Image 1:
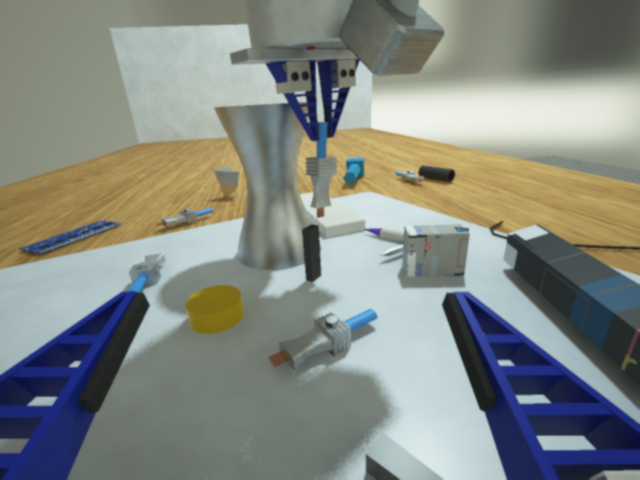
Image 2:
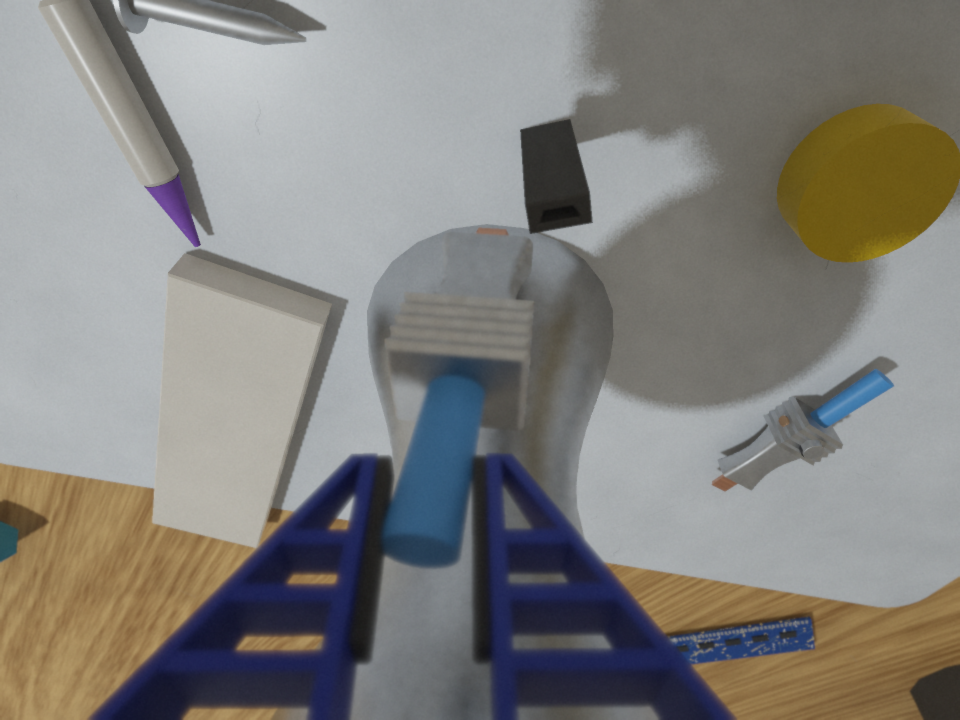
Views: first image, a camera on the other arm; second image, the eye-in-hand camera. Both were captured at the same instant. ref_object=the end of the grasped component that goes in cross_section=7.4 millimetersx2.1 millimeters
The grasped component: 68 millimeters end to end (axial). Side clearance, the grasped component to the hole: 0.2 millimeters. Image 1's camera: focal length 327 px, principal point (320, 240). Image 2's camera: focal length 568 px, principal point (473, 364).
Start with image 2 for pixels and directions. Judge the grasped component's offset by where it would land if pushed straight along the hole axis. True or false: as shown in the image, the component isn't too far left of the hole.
False
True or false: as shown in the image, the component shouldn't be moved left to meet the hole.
True
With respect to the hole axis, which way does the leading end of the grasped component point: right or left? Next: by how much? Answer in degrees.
Right, 5°
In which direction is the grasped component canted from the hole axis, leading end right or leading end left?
Right
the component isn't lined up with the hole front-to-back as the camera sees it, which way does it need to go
forward, toward the camera
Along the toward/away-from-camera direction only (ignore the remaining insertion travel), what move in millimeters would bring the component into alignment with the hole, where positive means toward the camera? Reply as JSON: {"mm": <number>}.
{"mm": 1}
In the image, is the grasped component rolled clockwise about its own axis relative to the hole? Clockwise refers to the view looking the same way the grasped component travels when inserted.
Yes
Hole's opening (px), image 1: (310, 227)
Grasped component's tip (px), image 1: (320, 217)
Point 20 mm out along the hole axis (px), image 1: (308, 200)
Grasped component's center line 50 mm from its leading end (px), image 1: (321, 148)
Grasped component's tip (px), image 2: (492, 233)
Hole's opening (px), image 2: (559, 214)
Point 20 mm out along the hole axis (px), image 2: (567, 268)
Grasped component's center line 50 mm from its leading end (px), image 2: (448, 424)
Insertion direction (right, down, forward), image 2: [0.04, -0.65, 0.76]
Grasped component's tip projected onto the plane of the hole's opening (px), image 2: (492, 223)
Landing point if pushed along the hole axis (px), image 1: (321, 221)
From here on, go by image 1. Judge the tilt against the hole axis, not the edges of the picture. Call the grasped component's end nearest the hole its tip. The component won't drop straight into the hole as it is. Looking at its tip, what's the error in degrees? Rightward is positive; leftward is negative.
-4°
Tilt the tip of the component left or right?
Right
